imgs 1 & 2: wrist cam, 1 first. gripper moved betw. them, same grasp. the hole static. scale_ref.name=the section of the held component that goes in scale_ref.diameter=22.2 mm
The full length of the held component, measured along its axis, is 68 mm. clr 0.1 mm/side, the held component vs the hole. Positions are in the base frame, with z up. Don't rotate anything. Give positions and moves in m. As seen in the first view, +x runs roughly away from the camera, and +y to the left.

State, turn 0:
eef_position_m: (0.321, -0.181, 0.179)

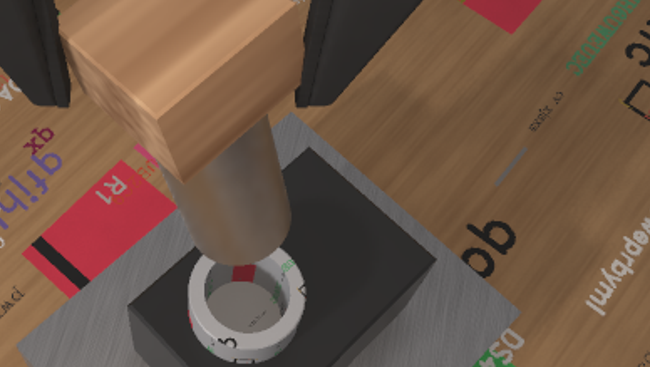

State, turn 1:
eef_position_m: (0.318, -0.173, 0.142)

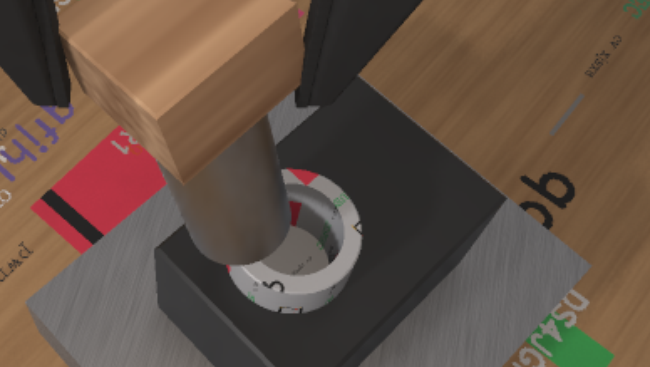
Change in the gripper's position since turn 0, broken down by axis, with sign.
(-0.003, 0.008, -0.037)

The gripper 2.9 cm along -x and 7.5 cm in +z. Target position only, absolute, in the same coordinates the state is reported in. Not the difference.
(0.289, -0.173, 0.217)
